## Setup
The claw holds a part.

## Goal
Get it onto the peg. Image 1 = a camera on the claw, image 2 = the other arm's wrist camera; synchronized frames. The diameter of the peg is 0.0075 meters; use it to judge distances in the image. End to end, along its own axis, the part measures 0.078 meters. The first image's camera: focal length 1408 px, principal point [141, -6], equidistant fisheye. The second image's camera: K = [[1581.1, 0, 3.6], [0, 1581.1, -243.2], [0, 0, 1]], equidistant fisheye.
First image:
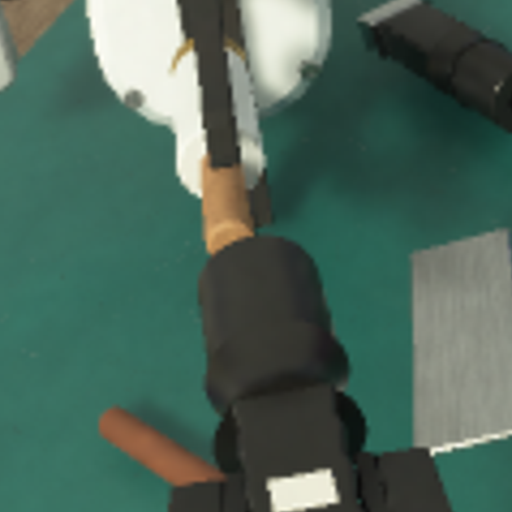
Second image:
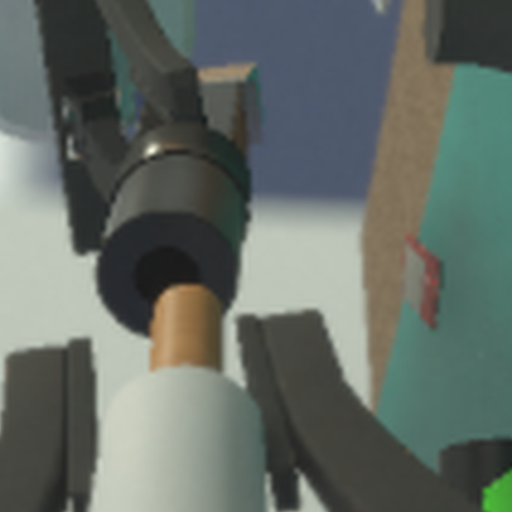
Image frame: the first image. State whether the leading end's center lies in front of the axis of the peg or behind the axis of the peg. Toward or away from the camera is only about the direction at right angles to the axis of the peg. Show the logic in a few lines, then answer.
The first image: leading end at [258, 285], peg at [230, 244]
The second image: leading end at [166, 277], peg at [188, 312]
Let g be the gap along the axis, d the offset away from the first image's camera, and s the offset to the right in the first image
s ≈ 3.4 mm
In the first image it looks 6.4 mm out along the axis: 0.51 g + 0.86 d - 0.01 s = 6.4
In the second image it looks -2.8 mm across the axis (right is positive): 0.98 d + 0.18 s = -2.8
Solving: g = 18.5 mm, d = -3.5 mm
Answer: in front

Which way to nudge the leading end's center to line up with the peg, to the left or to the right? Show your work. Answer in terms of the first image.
Leading end at [258, 285], peg at [230, 244]
Gap along the axis ≈ 18.4 mm
Pushed straight on, it lands at [249, 222]
Its miss has a component of 22.2 px to the right
Scale that way ≈ 6.47 px/mm
Offset = 22.2 / 6.47 = 3.4 mm
Answer: left
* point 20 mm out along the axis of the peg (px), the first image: [238, 315]
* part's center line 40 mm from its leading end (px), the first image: [296, 471]
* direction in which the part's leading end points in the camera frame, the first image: [-0.04, -0.38, 0.92]
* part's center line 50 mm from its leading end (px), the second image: [191, 152]
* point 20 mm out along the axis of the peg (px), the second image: [191, 242]
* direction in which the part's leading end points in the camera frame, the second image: [-0.17, 0.06, -0.98]
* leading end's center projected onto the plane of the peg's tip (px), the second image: [161, 343]

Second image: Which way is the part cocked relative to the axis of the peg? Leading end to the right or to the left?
left

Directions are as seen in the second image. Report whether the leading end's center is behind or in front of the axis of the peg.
behind

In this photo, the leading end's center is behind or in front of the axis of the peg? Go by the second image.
behind
